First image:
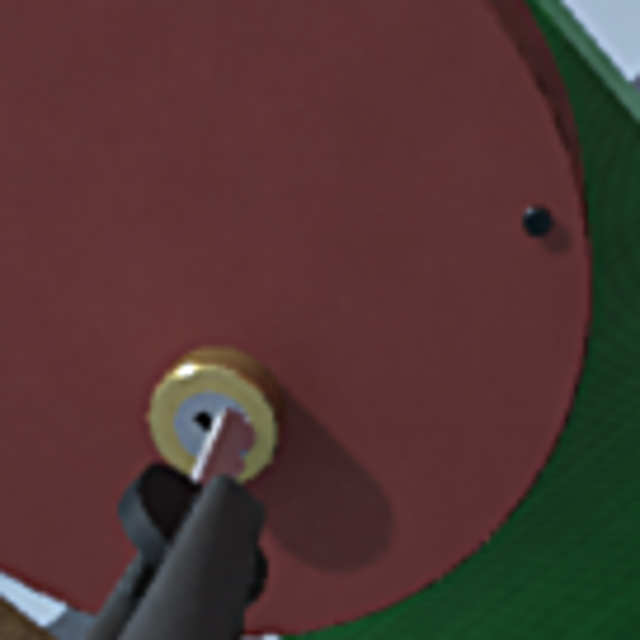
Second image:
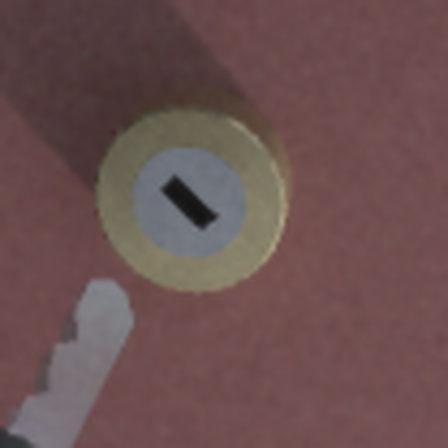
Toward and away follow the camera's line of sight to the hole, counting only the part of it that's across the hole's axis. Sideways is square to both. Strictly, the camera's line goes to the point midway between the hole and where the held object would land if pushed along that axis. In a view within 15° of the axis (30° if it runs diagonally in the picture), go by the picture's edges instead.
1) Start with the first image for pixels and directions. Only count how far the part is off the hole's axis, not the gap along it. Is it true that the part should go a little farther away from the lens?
Yes
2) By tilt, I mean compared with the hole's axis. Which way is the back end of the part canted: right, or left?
It's canted right.
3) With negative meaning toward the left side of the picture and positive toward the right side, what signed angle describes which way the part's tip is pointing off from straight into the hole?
-2°
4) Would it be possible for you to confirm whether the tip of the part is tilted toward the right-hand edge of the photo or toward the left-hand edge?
It is tilted toward the left-hand edge.
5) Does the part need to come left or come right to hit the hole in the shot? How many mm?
Left, 2.9 mm
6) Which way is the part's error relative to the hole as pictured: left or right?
Right
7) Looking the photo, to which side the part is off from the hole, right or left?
Right
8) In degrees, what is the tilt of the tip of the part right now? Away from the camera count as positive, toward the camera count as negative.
+7°
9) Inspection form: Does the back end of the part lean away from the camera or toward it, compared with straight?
The back end leans 7° toward the camera.
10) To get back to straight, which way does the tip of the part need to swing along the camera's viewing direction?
Toward the camera
